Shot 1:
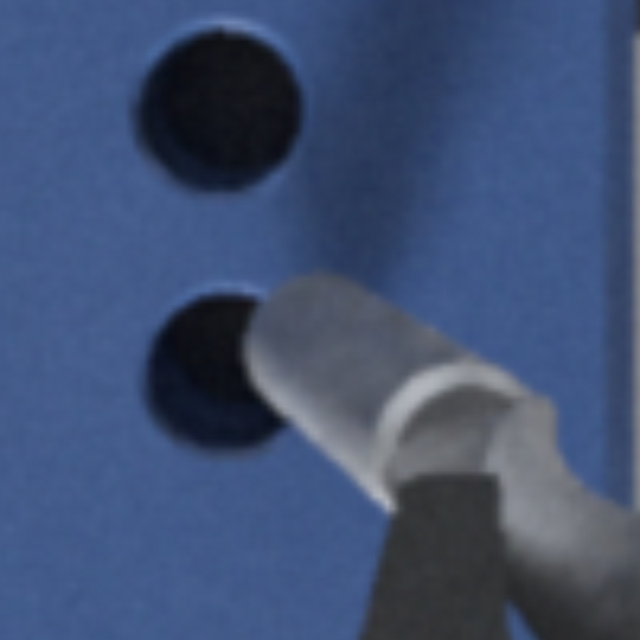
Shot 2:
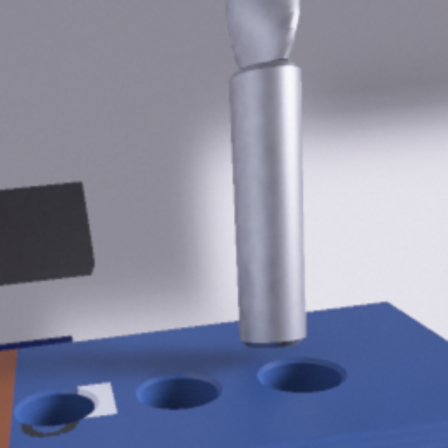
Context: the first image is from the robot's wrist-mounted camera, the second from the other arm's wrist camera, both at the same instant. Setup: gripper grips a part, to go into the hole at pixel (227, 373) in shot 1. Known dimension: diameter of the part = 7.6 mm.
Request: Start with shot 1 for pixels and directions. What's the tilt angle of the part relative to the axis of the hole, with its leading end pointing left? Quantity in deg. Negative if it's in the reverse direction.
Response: 13

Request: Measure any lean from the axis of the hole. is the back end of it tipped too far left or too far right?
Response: right

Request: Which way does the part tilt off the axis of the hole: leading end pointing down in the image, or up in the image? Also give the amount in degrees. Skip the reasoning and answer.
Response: Up, 1 degree

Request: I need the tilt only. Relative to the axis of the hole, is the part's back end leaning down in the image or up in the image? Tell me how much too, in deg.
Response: Down, 1 degree

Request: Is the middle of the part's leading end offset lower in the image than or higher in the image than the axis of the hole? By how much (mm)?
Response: Higher, 2.0 mm

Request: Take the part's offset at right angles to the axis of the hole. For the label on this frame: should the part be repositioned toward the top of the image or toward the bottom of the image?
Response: Bottom

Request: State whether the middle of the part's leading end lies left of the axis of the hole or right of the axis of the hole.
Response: Right

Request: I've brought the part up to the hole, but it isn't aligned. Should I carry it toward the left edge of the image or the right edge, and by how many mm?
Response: The left edge, 4.7 mm

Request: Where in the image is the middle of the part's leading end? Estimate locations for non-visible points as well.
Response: [314, 342]

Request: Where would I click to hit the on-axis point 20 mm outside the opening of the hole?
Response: [203, 435]

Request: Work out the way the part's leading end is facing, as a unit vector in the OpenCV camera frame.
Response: [-0.14, -0.20, 0.97]

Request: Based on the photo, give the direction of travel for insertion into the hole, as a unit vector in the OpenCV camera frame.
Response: [0.09, -0.17, 0.98]

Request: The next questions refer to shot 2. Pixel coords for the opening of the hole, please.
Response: [301, 374]

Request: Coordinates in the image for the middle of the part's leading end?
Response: [272, 343]

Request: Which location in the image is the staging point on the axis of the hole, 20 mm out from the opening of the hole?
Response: [306, 192]

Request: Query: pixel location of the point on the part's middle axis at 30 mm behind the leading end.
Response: [264, 69]

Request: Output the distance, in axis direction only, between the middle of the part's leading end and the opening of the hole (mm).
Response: 2.2 mm

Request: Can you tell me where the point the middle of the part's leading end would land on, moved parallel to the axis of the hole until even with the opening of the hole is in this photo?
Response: [272, 360]

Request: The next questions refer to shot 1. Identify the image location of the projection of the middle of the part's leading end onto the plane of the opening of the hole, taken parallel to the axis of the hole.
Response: [315, 337]
